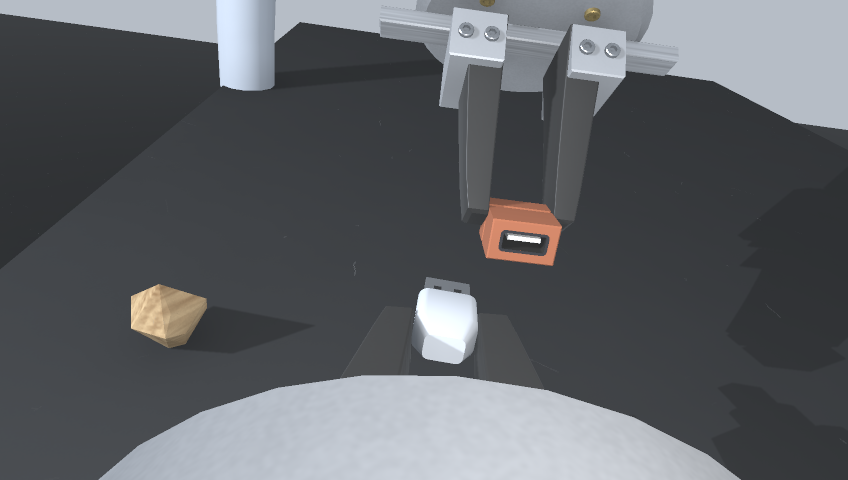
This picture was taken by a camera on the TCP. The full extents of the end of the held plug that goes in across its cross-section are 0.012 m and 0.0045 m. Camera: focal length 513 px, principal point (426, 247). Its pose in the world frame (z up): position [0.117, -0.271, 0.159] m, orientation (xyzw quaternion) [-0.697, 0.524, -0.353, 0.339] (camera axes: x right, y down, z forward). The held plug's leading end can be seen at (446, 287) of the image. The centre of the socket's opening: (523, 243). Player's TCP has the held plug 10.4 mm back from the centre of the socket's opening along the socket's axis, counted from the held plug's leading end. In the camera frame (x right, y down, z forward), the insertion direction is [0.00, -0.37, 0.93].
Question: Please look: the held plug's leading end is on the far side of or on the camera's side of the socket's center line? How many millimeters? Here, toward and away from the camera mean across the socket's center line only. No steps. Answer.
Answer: far side, 3 mm

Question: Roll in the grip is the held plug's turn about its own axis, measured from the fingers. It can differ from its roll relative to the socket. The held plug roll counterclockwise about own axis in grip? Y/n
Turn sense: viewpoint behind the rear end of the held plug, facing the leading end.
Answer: no
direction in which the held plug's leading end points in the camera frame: [0.06, -0.36, 0.93]

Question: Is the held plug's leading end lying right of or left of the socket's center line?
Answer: left
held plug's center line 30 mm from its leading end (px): (443, 347)
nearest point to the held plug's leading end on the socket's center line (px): (530, 257)

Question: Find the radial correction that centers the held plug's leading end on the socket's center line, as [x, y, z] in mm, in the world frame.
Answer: [5.7, -20.1, 11.9]

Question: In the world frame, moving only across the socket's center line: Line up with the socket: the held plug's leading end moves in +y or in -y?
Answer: -y
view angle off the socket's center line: 23 deg

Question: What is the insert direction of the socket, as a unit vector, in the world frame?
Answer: [0.97, 0.17, -0.18]

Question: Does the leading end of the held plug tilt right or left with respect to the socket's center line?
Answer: right

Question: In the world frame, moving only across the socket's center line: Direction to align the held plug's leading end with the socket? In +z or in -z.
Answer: +z
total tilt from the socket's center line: 3 deg
